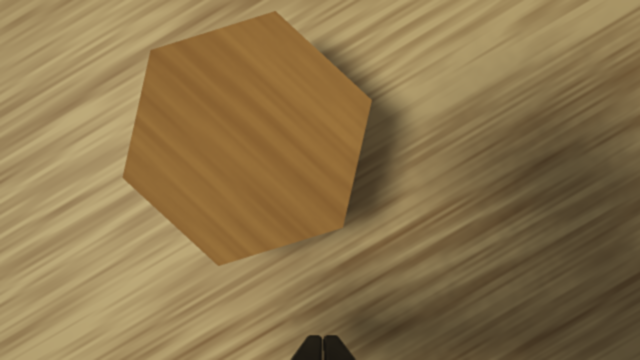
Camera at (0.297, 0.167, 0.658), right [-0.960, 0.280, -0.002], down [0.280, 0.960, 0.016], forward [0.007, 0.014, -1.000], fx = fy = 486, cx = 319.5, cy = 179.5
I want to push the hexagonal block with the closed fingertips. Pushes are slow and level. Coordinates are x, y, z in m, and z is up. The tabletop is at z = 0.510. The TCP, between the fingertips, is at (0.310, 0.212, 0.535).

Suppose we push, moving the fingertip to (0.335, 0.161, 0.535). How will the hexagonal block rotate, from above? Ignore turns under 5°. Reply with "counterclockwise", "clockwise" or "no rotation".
clockwise
